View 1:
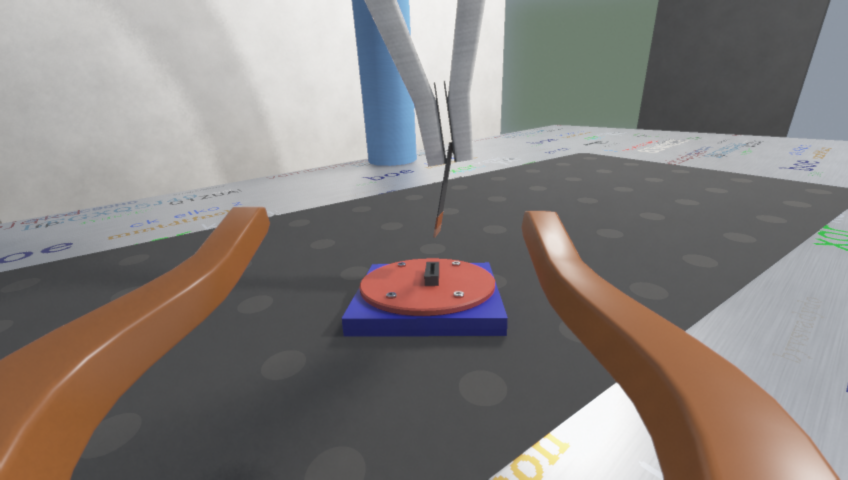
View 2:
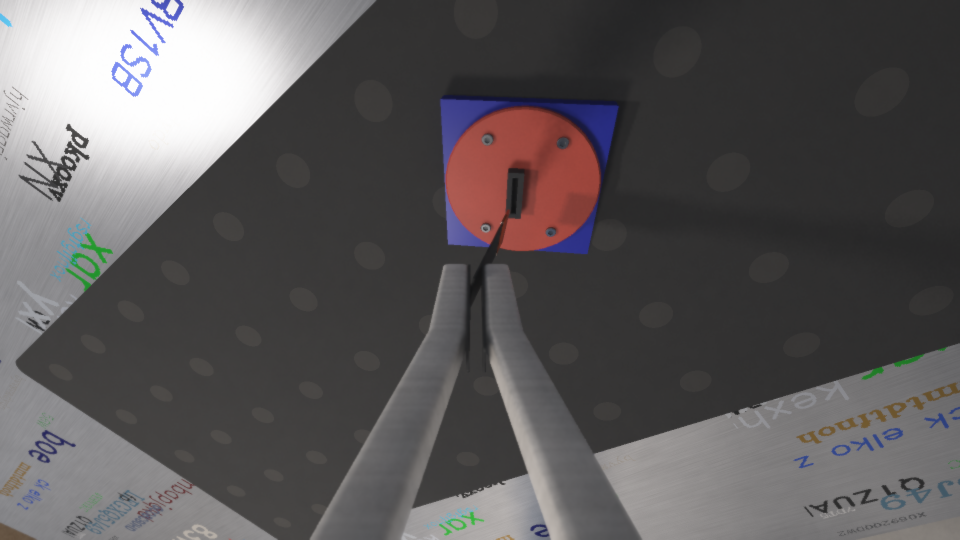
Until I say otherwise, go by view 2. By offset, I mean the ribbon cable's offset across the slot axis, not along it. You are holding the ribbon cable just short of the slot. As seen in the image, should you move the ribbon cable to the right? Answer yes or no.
Yes

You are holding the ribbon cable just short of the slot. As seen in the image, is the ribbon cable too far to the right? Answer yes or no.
No

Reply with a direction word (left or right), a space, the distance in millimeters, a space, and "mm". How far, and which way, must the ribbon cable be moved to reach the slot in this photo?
right 2.4 mm

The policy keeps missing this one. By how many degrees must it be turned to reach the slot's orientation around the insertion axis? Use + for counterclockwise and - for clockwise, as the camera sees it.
8.7°

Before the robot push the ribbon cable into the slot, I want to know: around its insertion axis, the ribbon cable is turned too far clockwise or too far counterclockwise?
Too far clockwise

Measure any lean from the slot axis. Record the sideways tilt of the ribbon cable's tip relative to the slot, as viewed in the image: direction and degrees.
Right, 10.4°

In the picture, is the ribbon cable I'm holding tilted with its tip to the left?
No

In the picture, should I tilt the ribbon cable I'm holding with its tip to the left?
Yes

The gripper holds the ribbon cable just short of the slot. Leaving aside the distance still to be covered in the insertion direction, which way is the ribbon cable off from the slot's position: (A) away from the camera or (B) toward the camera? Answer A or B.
A

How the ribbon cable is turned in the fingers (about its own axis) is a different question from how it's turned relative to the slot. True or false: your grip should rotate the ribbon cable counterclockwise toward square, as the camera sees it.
True

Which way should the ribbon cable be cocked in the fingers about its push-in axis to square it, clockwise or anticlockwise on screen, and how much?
anticlockwise, 8.7°
